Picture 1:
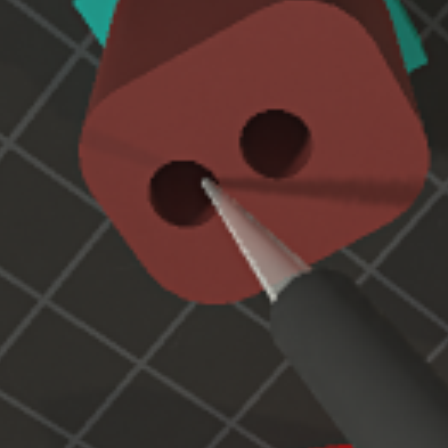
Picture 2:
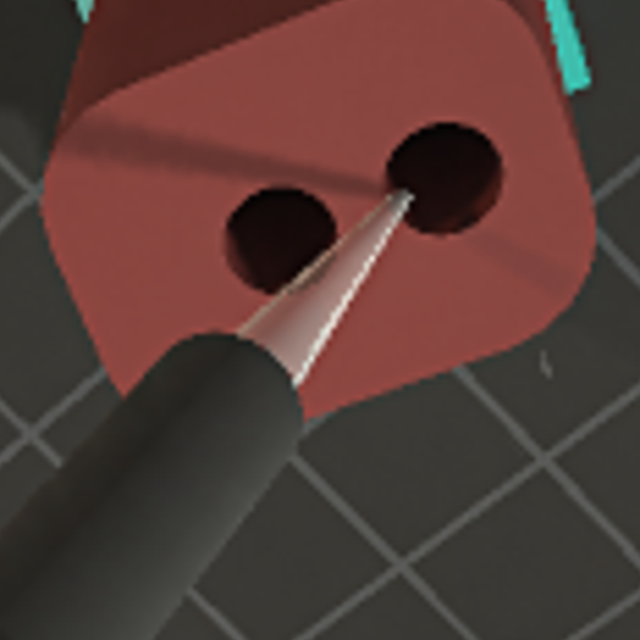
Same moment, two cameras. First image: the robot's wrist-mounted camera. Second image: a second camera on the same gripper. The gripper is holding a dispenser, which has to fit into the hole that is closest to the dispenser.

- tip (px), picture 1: (207, 183)
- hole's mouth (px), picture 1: (185, 194)
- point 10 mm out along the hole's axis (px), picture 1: (182, 220)
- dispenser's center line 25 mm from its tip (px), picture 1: (259, 245)
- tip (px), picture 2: (402, 196)
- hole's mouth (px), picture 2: (443, 179)
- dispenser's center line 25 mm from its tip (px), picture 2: (319, 296)
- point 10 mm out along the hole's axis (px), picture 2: (447, 220)
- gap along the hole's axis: 0.4 mm
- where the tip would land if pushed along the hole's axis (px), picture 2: (402, 195)
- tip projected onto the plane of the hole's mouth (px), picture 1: (207, 182)
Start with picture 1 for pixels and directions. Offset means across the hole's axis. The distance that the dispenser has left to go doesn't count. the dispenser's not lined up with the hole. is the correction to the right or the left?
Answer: to the left
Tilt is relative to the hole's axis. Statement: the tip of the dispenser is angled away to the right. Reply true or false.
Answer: false
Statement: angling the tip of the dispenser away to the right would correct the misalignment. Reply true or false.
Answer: true
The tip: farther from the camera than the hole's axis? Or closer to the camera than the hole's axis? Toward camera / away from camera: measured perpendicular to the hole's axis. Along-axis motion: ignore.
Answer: closer
